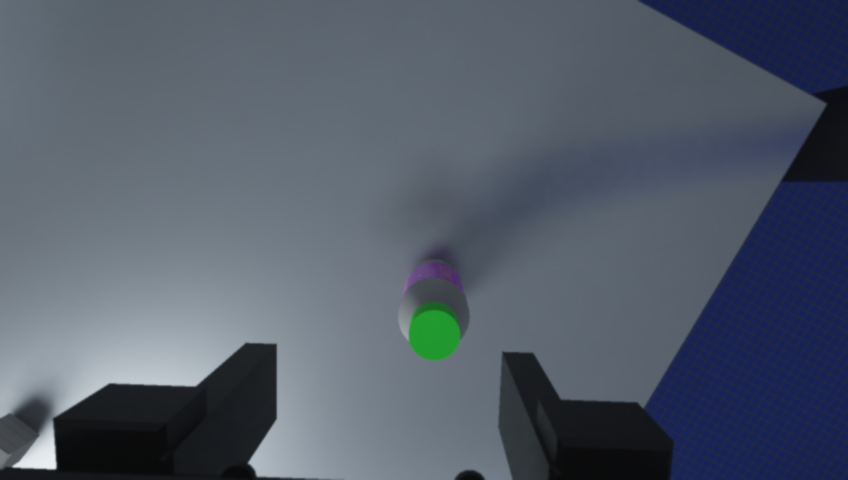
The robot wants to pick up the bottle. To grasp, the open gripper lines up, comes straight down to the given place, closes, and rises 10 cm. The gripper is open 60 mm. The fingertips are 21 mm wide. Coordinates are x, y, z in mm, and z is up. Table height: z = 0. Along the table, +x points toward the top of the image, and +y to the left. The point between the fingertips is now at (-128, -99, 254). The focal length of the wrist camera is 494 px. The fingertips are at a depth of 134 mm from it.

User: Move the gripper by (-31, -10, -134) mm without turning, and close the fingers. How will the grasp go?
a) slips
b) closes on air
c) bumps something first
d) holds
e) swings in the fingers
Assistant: d

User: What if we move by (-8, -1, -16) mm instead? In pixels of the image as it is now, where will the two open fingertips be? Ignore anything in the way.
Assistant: (298, 385) and (494, 392)

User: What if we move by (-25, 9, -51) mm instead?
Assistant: (297, 389) and (455, 395)

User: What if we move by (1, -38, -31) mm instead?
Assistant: (420, 342) and (602, 348)
